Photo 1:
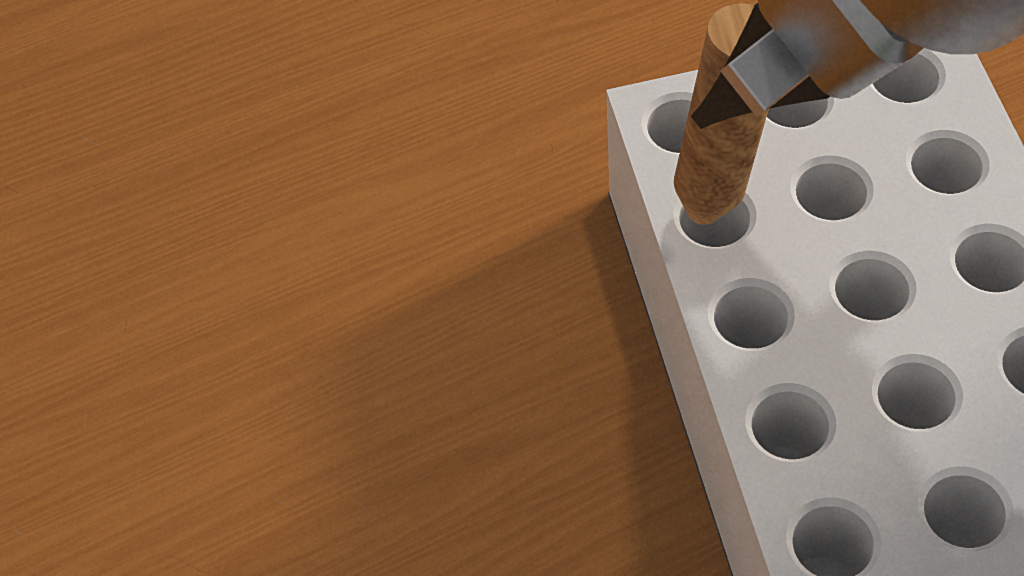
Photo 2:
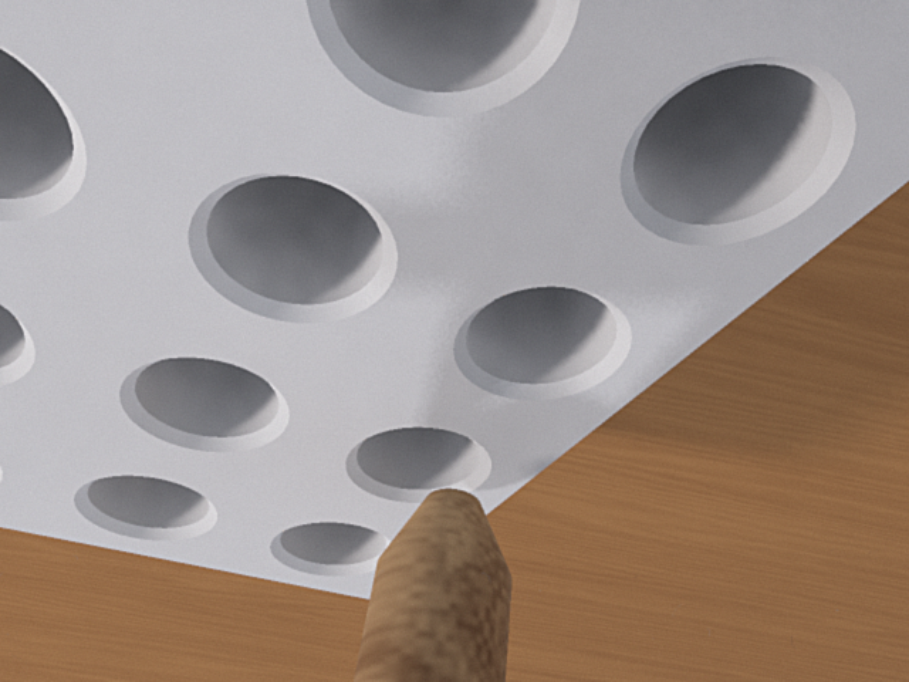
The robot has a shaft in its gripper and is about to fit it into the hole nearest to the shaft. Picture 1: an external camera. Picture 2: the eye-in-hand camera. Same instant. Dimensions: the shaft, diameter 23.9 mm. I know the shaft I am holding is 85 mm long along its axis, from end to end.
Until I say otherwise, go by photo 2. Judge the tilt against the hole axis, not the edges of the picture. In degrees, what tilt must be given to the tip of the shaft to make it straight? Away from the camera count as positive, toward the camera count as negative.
-3°
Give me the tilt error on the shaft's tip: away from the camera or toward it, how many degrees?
Away from the camera, 3°
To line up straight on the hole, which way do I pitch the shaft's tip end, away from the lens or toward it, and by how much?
Toward the lens, 3°
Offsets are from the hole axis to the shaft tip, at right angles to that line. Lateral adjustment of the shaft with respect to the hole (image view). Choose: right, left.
Left
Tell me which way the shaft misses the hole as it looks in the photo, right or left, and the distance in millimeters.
Right, 6.6 millimeters
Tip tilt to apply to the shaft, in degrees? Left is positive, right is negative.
+8°
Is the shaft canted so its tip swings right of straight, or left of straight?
Right
